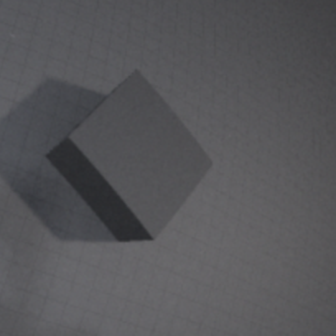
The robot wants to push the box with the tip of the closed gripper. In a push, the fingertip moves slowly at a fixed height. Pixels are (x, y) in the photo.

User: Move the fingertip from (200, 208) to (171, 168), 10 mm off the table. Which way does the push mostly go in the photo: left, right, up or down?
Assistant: up

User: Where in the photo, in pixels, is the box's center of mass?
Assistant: (130, 158)

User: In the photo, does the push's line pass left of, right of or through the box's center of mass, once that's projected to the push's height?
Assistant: Right of it

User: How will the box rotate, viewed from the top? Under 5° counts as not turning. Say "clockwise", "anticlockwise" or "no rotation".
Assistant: anticlockwise
